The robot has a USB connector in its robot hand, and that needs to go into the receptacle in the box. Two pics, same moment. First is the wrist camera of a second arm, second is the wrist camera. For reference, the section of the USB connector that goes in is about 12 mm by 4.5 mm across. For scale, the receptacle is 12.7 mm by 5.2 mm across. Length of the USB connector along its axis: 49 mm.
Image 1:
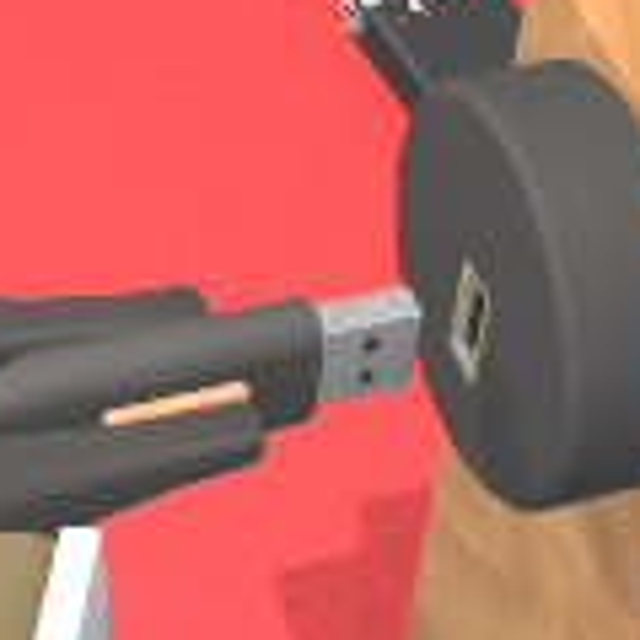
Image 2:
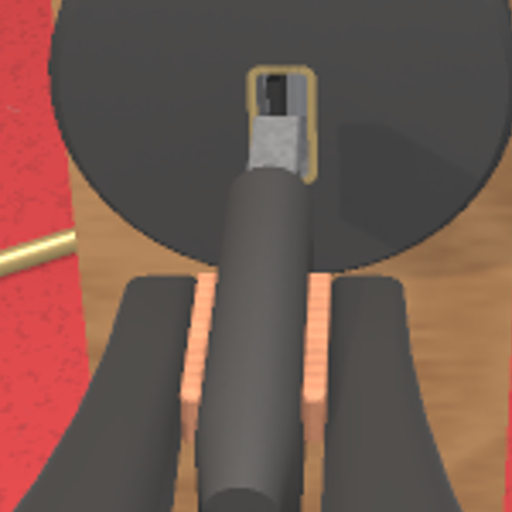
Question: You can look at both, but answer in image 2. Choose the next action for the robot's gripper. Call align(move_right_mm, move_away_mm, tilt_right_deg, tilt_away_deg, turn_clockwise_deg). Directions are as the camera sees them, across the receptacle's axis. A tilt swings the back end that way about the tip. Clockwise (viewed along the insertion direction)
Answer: align(0.1, 0.0, 0, 0, 0)
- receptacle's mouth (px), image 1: (469, 322)
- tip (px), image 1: (409, 335)
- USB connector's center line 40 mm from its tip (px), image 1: (62, 412)
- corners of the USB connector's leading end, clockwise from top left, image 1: (408, 283), (423, 312), (411, 386), (396, 358)
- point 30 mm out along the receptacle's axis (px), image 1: (214, 379)
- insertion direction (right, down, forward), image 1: [0.94, -0.22, 0.26]
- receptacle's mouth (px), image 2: (282, 126)
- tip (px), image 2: (278, 165)
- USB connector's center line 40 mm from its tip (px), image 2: (251, 458)
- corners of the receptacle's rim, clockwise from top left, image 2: (255, 73), (306, 73), (308, 177), (259, 177)
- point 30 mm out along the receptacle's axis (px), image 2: (265, 314)
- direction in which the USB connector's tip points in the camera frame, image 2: [0.00, -0.46, 0.89]
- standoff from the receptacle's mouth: 0.0071 m
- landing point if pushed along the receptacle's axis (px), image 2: (282, 126)
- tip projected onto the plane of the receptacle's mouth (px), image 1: (468, 322)
